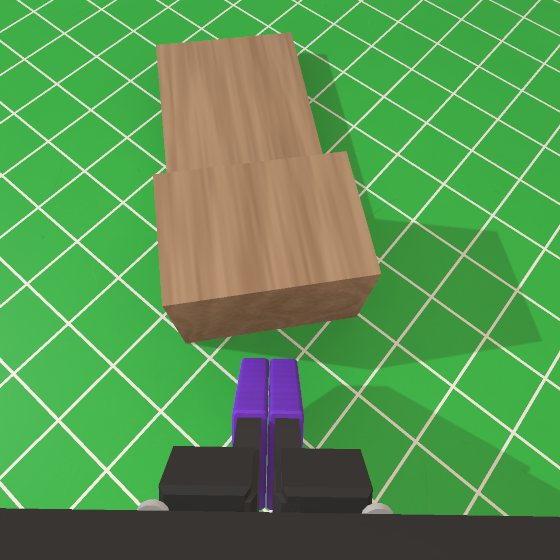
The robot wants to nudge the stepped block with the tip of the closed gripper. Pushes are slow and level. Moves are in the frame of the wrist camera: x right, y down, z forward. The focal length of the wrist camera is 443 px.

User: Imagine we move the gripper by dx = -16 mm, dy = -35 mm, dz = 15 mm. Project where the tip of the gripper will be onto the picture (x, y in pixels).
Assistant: (218, 276)

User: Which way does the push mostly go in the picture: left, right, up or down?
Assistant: up

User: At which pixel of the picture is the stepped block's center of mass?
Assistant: (252, 198)

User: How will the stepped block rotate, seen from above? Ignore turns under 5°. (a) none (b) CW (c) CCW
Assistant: b
